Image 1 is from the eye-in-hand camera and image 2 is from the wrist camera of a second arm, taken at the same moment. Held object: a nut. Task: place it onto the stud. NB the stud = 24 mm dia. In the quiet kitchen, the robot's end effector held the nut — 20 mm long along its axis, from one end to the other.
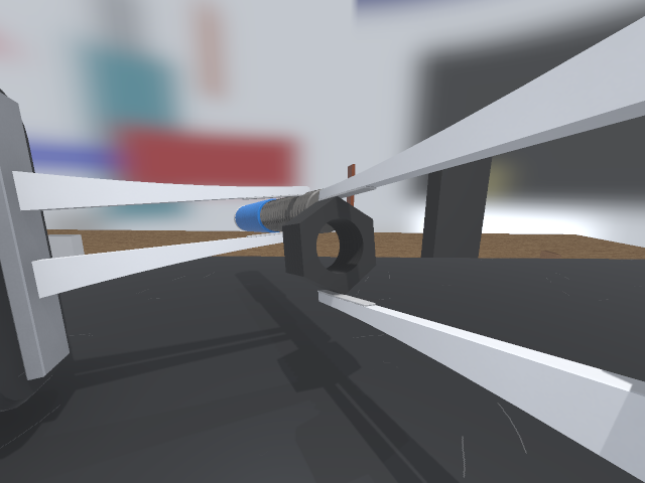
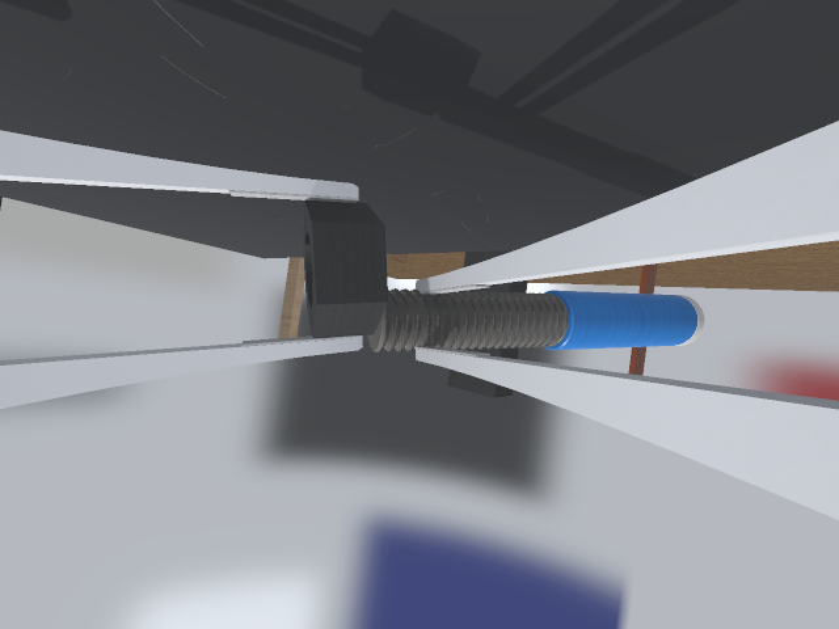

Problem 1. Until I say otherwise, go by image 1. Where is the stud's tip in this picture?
[326, 211]
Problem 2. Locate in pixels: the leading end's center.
[319, 245]
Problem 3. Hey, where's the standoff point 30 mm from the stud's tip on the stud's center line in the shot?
[361, 207]
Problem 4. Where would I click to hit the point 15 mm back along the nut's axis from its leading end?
[334, 245]
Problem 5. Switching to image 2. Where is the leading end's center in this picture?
[371, 269]
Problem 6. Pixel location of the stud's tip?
[373, 320]
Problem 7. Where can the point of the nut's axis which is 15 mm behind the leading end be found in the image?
[326, 270]
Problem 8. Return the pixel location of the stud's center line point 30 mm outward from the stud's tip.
[285, 320]
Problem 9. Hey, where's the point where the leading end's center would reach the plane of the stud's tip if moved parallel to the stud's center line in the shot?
[378, 270]
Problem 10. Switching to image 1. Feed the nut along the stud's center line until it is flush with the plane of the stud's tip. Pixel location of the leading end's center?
[316, 245]
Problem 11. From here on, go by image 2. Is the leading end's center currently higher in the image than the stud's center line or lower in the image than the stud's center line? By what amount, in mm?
18 mm higher
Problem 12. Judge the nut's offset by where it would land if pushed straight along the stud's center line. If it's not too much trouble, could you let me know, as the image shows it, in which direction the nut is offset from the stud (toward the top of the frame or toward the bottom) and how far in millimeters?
Toward the top of the frame, 18 mm
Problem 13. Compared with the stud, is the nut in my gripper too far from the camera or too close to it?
It's too close to the camera.
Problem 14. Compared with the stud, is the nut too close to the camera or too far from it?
Too close
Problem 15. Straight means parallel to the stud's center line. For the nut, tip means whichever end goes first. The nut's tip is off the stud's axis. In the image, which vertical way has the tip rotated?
Up
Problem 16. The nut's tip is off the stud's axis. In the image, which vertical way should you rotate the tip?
Down
